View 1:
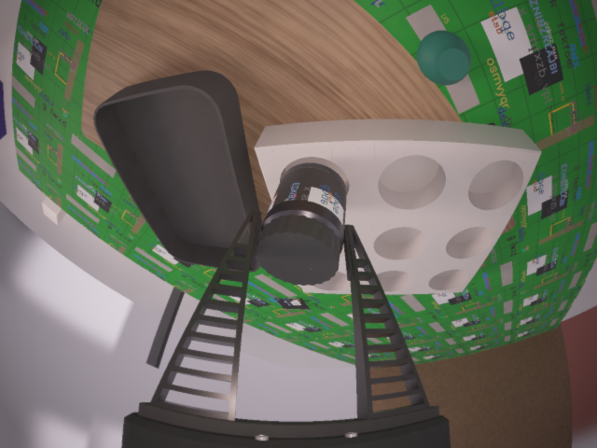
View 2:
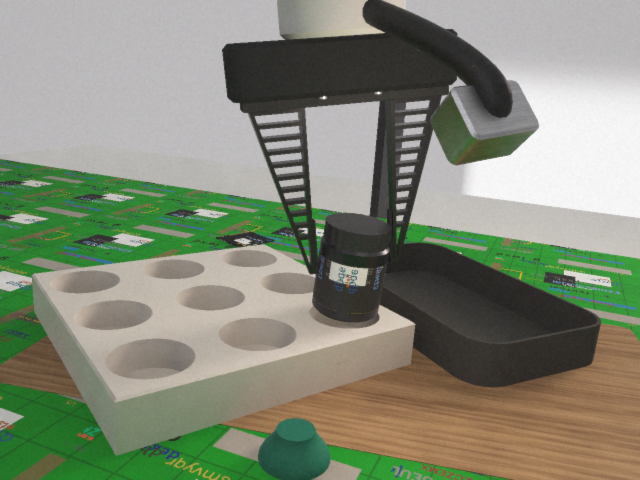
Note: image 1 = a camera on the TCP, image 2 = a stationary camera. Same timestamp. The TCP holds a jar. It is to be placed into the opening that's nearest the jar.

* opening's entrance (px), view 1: (314, 185)
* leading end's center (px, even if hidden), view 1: (313, 190)
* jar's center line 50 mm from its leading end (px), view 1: (300, 244)
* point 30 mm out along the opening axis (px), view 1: (309, 217)
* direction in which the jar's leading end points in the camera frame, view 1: [0.18, -0.68, 0.71]
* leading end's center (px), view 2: (344, 307)
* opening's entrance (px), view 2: (344, 313)
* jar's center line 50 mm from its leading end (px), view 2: (356, 240)
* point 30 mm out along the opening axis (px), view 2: (347, 272)
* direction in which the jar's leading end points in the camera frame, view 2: [-0.14, 0.93, 0.34]
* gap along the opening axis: 4.3 mm
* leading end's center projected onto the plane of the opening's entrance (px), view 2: (344, 313)
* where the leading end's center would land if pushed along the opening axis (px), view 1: (313, 186)

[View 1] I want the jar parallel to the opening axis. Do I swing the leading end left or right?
left

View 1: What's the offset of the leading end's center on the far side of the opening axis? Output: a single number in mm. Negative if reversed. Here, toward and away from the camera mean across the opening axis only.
0.7

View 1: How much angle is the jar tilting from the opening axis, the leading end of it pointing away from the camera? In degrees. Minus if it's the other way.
5.2
